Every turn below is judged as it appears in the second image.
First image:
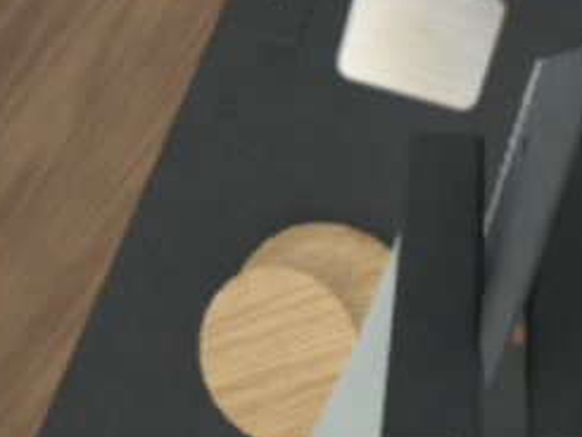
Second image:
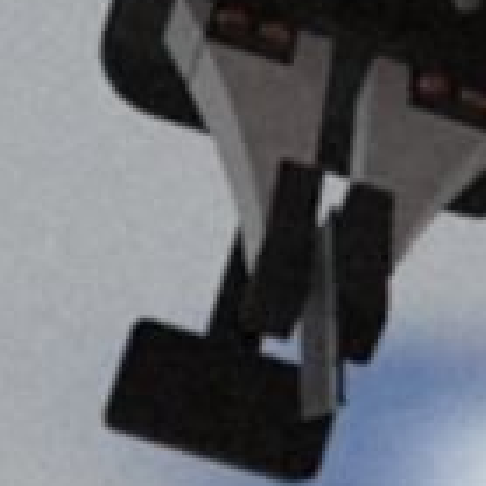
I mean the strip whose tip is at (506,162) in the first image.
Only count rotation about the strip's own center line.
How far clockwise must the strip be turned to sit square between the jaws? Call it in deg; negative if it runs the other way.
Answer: 18.6
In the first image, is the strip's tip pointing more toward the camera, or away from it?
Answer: away
